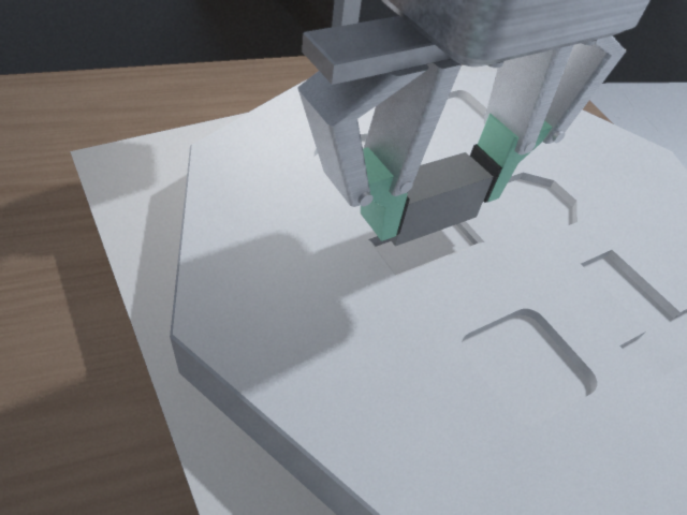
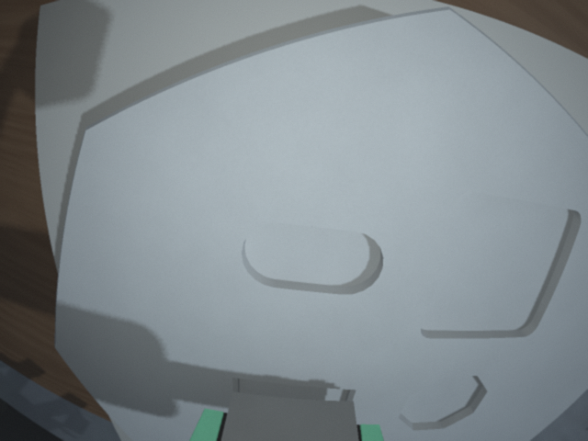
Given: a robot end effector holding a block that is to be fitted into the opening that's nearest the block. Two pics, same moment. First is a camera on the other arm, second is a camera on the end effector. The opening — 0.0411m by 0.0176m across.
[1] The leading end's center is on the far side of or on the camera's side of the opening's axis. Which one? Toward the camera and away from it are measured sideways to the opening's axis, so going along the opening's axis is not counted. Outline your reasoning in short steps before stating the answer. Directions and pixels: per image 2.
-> Image 2: leading end at [291, 412], opening at [291, 402]
Image 1: leading end at [425, 217], opening at [427, 240]
Let g be the gap along the axis, d the offset away from image 2's camera, and s the offset to the right in image 2
s ≈ 0.1 mm
In image 2 it looks 3.8 mm out along the axis: 0.8 g + 0.61 d = 3.8
In image 1 it looks 8.4 mm out along the axis: 0.71 g - 0.44 d + 0.56 s = 8.4
Solving: g = 8.6 mm, d = -5.1 mm
Answer: camera's side

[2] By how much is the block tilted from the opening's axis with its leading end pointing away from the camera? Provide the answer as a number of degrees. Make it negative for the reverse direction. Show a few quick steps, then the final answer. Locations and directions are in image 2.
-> If it were straight, the block would be seen about 55° from end-on
It's seen about 52° from end-on
Its tail end leans 55 - 52 = 3° towards the camera, so its leading end points away from the camera
Answer: 3
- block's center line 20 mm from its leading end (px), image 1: [437, 178]
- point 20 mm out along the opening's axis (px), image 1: [439, 205]
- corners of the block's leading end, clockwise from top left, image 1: [371, 218], [451, 192], [476, 217], [395, 246]
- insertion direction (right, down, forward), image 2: [0.06, -0.37, 0.93]
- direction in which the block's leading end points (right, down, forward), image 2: [0.03, -0.33, 0.94]
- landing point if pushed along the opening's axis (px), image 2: [292, 394]
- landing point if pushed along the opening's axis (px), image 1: [420, 232]
